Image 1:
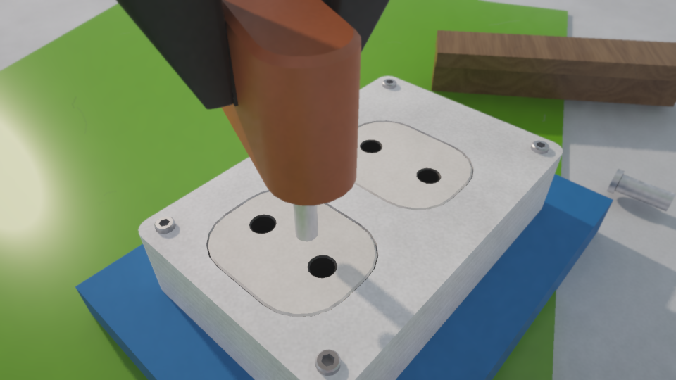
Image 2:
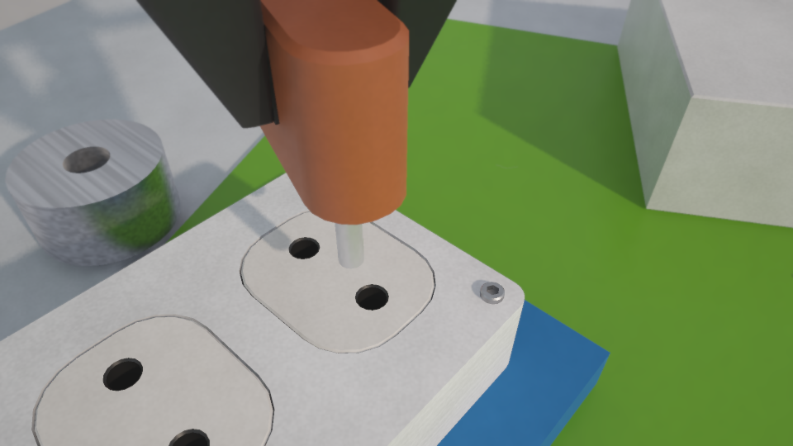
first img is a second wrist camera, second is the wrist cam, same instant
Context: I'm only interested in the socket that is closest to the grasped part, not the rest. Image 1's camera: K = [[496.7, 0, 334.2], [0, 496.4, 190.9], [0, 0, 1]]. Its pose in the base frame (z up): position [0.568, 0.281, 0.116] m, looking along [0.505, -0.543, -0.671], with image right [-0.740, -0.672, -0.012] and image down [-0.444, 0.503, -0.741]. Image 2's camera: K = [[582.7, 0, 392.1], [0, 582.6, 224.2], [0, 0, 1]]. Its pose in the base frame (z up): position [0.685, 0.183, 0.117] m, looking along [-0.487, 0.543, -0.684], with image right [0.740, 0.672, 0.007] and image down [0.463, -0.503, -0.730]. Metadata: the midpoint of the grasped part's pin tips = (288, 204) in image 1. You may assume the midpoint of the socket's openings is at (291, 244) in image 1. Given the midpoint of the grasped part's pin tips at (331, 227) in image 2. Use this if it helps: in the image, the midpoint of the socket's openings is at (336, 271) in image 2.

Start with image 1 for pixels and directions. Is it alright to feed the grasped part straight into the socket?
Not yet. Twist the grasped part 22° anticlockwise, as seen from its top. Then push it straight in.
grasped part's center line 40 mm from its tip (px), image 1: (271, 15)
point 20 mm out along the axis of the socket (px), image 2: (329, 192)
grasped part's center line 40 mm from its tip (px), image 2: (308, 8)
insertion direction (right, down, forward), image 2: [-0.01, 0.73, 0.68]
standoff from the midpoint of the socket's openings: 12.1 mm
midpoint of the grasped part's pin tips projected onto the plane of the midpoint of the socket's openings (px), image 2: (335, 272)
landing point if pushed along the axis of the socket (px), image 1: (292, 243)
